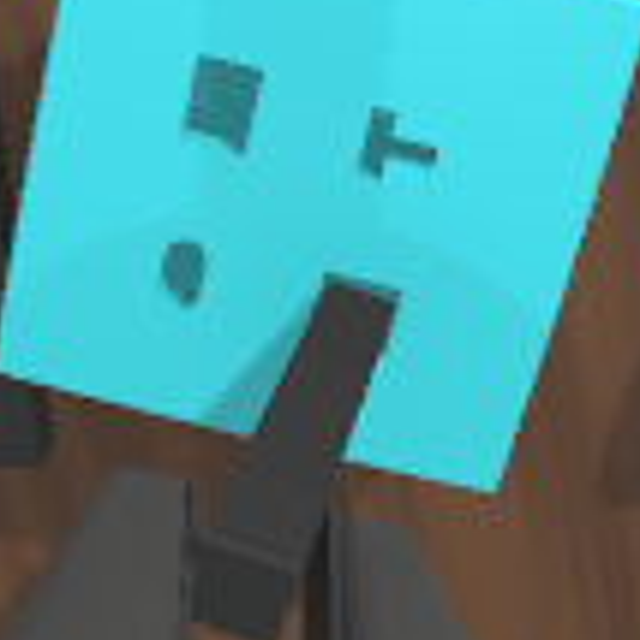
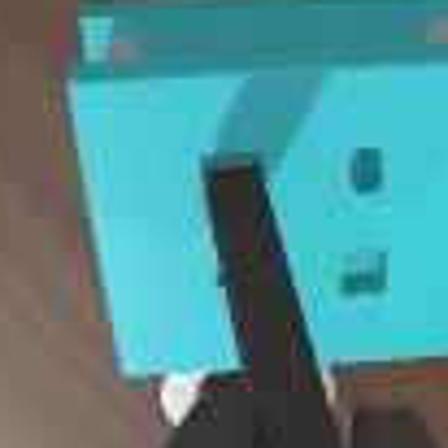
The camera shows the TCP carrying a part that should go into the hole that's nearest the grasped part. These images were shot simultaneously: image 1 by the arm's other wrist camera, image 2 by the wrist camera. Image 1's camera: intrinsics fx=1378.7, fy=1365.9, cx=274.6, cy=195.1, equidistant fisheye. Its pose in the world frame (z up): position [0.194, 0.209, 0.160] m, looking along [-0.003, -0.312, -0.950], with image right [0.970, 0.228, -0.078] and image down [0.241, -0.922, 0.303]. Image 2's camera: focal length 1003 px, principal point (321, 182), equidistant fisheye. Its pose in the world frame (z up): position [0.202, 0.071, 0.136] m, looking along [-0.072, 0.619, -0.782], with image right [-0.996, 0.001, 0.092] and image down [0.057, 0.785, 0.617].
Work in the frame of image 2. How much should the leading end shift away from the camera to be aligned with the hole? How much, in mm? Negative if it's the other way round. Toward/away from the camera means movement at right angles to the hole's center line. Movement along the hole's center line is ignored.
-0.2
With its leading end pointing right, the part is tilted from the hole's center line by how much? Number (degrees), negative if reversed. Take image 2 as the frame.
-7
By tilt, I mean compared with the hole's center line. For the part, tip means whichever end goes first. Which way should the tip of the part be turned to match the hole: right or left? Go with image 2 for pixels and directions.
Right
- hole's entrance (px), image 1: (353, 317)
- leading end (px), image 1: (353, 321)
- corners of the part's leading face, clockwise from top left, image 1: (329, 279), (397, 301), (376, 362), (310, 341)
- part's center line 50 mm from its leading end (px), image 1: (246, 575)
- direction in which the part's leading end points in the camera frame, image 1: [0.20, -0.27, 0.94]
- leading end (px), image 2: (233, 187)
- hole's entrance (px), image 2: (233, 178)
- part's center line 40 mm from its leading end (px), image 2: (291, 417)
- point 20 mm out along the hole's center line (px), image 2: (237, 281)
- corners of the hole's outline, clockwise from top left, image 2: (201, 157), (261, 153), (263, 200), (205, 203)
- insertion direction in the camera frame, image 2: [-0.09, -0.62, 0.78]
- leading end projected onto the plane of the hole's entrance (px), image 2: (233, 180)
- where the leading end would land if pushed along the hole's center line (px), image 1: (353, 316)
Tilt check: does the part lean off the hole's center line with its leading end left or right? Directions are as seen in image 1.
right
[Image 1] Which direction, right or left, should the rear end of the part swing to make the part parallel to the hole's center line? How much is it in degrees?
right, 7°
